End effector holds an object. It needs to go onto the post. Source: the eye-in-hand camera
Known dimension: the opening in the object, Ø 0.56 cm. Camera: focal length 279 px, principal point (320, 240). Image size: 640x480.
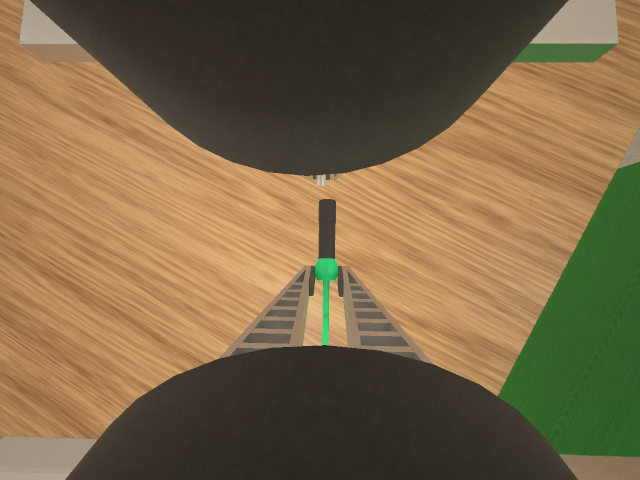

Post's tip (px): (321, 186)
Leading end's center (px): (327, 201)
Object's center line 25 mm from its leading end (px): (326, 246)
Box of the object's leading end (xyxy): [318, 198, 336, 203]
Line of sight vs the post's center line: 78.2 degrees
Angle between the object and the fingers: 63.5 degrees
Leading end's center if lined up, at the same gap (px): (320, 201)
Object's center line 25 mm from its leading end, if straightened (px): (326, 246)
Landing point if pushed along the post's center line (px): (327, 186)

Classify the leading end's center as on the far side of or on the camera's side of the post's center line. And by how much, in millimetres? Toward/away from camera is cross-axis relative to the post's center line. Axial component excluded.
Can't tell exactly from this view: somewhere between 4.0 mm to the camera's side and 8.0 mm to the far side. I'd look again from closer, or from another side.

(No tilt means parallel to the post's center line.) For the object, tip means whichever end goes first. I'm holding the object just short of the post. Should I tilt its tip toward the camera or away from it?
Toward the camera.
